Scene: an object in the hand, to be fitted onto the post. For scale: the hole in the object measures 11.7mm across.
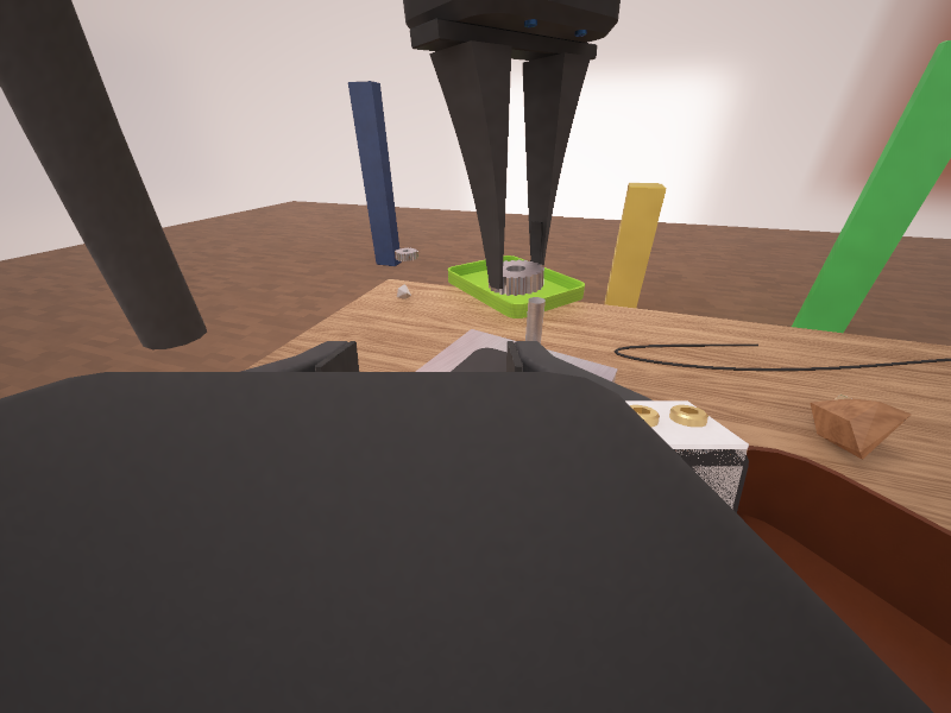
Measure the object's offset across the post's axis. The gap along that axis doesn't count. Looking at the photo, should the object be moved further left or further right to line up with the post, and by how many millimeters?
Further right, 13.3 mm
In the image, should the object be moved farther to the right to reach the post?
Yes
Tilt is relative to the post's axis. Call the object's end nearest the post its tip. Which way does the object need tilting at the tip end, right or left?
Left
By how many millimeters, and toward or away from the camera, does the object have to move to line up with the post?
14.0 mm toward the camera.
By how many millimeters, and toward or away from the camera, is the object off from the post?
14.0 mm away from the camera.
